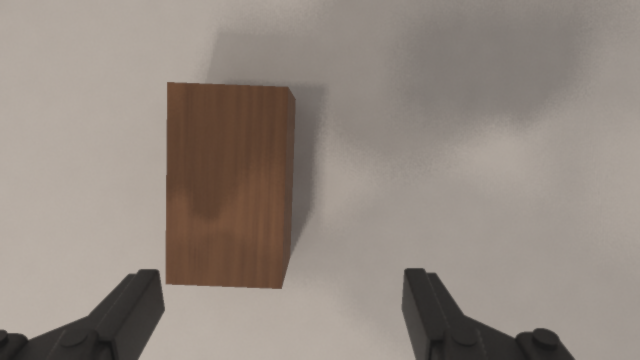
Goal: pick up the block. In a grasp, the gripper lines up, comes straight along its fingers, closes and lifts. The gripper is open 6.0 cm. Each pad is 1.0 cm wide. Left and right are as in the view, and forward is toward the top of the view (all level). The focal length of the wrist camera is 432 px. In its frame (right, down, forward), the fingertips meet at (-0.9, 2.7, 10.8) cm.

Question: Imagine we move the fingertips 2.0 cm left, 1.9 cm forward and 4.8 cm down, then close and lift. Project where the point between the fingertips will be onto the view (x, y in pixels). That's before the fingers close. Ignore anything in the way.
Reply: (238, 193)

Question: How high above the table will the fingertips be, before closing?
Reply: 2.2 cm

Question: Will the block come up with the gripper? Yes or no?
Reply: Yes
